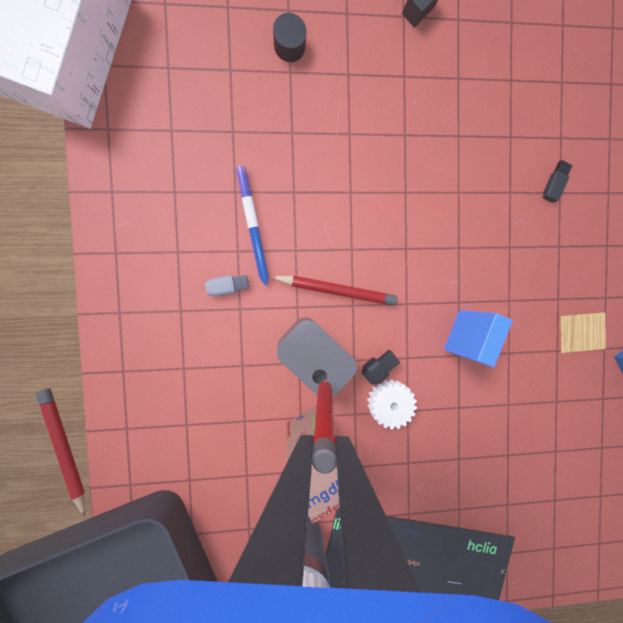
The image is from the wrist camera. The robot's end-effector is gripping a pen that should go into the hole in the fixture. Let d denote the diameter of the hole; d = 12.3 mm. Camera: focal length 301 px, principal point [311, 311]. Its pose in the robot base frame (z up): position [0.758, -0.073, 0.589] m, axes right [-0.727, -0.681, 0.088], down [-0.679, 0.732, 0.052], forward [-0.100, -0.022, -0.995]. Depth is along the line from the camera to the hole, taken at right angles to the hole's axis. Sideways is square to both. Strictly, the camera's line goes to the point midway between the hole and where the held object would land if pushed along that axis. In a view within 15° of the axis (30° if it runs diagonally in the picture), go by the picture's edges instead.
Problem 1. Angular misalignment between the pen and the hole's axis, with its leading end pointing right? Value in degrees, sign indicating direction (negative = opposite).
7
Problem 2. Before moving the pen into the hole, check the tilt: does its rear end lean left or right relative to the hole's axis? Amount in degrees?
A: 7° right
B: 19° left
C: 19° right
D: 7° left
D
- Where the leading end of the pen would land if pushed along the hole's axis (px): [323, 376]
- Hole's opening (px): [319, 376]
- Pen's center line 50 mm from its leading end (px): [324, 403]
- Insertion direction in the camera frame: [-0.09, -0.05, 0.99]
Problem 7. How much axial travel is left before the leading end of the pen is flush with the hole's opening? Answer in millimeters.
Unclear from this far: probably 5 to 31 mm. A closer look would settle it.
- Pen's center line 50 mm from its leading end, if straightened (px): [335, 403]
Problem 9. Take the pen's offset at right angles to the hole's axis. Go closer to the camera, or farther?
Closer.
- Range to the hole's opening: 25.0 cm
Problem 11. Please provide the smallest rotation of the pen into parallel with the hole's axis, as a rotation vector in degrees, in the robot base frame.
[5, -6, 0]
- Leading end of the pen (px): [325, 380]
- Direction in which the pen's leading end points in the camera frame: [0.05, -0.05, 1.00]
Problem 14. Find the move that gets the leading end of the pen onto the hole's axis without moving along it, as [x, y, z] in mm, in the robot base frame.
[2.3, 1.9, 0.0]
